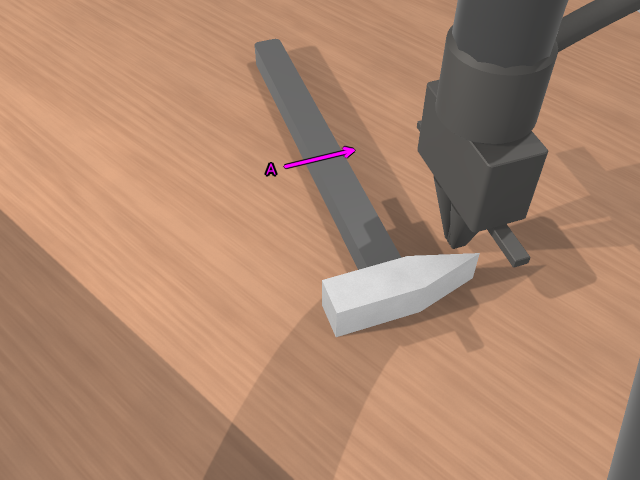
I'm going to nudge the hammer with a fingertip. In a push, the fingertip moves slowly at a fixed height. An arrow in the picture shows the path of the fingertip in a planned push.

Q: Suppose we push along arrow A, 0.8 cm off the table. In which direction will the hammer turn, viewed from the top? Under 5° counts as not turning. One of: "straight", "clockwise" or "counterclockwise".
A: clockwise
